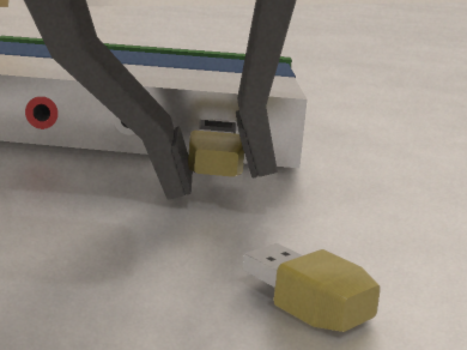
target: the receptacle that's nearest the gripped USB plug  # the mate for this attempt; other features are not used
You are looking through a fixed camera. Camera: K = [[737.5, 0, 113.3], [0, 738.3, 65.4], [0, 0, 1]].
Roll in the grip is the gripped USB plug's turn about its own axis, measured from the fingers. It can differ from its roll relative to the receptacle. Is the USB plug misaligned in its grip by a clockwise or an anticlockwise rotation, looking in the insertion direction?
Clockwise
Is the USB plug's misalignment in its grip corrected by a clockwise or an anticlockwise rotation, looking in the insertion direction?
Anticlockwise
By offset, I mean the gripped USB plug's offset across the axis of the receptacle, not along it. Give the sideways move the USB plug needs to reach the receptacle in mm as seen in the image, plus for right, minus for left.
+1.0 mm
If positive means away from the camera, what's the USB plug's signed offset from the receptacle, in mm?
+0.8 mm
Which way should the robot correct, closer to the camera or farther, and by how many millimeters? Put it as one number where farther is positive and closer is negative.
-0.8 mm
